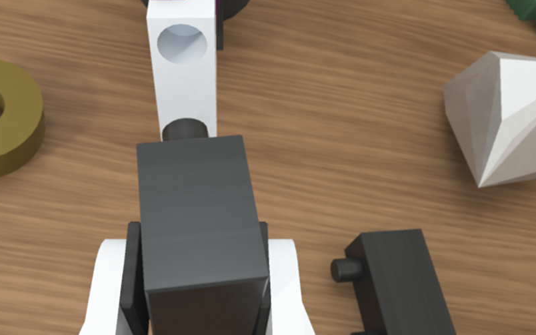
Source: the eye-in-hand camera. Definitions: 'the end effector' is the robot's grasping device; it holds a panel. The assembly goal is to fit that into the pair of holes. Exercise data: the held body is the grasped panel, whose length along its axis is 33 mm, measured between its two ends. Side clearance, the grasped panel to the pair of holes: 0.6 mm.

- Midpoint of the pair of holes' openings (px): (185, 95)
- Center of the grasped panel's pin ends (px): (185, 167)
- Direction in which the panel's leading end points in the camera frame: [-0.14, -0.80, 0.58]
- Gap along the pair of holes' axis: 12.2 mm
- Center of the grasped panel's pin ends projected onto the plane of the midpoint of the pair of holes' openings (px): (187, 123)

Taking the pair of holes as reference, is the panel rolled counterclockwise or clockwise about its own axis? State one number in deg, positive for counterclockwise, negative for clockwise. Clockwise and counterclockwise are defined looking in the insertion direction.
-2

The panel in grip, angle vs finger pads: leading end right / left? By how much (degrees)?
Left, 8 deg

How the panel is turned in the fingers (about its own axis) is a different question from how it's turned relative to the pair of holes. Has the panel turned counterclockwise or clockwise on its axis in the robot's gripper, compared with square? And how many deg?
Clockwise, 3 deg

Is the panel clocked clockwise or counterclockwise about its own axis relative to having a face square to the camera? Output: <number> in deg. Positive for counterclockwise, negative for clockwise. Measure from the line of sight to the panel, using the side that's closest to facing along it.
-3

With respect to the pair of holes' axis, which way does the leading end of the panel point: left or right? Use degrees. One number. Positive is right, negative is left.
-8

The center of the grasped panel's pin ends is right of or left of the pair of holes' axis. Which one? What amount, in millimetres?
Right, 0.6 mm

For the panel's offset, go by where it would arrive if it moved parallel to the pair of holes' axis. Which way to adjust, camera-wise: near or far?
Near.

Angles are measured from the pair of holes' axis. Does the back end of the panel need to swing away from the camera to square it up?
No

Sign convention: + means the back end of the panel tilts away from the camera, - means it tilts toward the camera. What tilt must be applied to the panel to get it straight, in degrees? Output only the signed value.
-7
